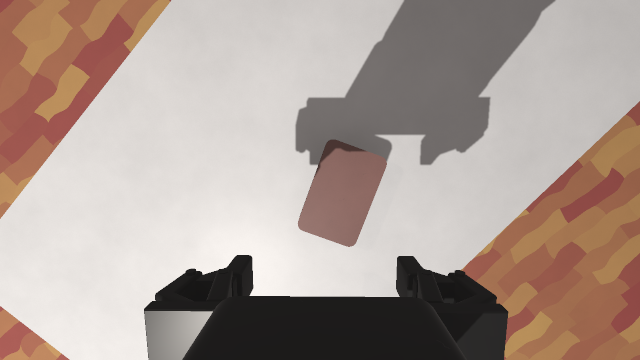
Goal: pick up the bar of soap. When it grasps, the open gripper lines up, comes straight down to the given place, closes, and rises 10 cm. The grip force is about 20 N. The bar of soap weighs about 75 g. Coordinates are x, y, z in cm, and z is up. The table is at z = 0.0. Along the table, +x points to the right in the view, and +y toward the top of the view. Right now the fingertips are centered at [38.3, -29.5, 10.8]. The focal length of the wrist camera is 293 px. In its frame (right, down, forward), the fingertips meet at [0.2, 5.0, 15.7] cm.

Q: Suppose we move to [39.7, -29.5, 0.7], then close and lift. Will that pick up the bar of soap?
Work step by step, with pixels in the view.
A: Open fingertips: [295, 221] and [384, 221]
Their height above the table: 0.7 cm
Way in: clear.
The fingers overlap it by 1.6 cm from their tips.
Width at the pads: 5.4 cm
Once gripped, the pads press on it about 10° from head-on.
Weight: about 75 g
Center of mass: [340, 191], 2.9 cm horizontally from the middle of where it's gripped
The pads can hold that.
Answer: Yes
